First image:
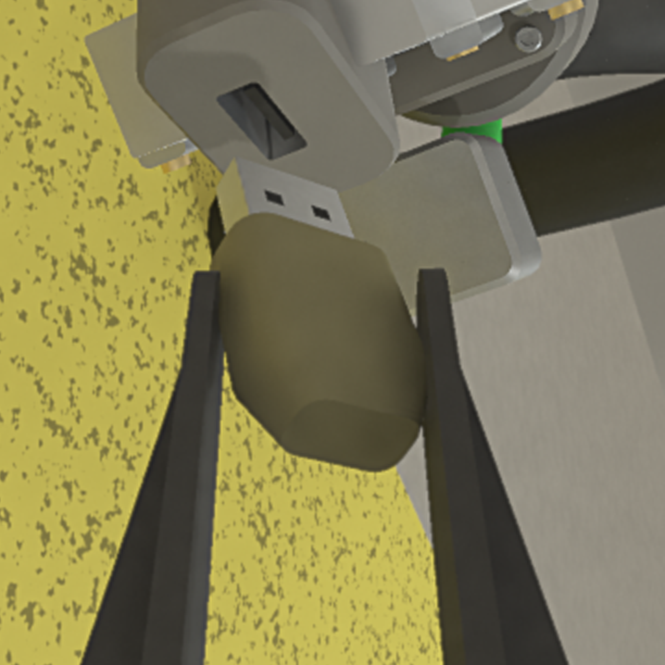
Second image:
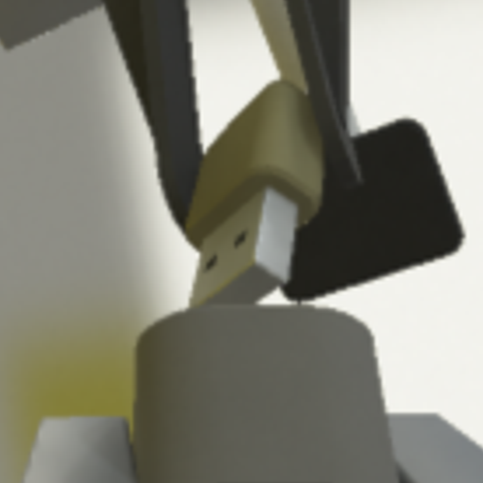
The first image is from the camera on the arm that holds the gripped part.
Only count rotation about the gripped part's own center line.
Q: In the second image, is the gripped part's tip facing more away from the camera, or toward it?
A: Toward
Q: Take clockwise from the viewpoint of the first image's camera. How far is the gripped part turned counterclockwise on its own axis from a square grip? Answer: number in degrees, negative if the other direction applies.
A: -30
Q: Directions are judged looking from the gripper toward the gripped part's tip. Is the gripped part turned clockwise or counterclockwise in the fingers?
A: Clockwise
